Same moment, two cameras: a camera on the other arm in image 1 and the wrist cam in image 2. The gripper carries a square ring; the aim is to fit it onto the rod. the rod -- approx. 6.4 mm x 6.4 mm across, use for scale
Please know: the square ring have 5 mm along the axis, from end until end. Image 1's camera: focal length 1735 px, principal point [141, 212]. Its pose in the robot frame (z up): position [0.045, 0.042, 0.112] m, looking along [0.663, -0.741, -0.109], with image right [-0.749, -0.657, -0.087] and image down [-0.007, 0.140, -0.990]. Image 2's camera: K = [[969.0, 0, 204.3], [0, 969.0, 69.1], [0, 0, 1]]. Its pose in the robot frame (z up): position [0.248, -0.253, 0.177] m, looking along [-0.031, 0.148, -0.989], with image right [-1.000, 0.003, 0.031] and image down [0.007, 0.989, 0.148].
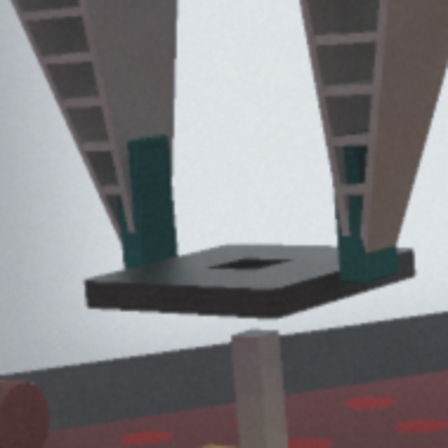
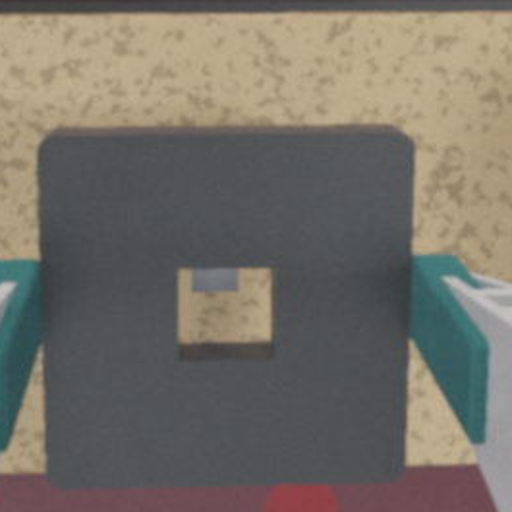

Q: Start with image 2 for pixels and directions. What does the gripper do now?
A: It's lined up and straight, so push it straight on.
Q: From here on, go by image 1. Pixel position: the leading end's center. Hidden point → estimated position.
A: [251, 292]
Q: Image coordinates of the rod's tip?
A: [254, 333]
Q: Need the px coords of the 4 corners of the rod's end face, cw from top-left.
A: [230, 335], [251, 328], [278, 330], [257, 337]
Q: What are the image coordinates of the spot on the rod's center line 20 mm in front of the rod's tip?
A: [245, 226]
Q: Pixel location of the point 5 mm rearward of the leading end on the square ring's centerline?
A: [249, 265]
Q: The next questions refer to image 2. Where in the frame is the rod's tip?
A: [215, 269]
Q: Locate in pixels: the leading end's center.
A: [224, 298]
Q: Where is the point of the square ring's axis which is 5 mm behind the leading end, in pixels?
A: [226, 314]
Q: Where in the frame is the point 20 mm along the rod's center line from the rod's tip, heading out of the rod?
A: [222, 331]
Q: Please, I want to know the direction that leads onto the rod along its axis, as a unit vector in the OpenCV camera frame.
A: [-0.03, -0.15, 0.99]
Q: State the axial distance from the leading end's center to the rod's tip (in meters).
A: 0.008
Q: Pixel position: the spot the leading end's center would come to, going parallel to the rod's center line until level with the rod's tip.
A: [221, 275]
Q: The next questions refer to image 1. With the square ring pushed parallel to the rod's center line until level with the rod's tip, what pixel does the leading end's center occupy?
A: [255, 334]
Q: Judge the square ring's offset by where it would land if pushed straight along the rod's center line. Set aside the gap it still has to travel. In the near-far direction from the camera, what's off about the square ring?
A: It's too near the camera.
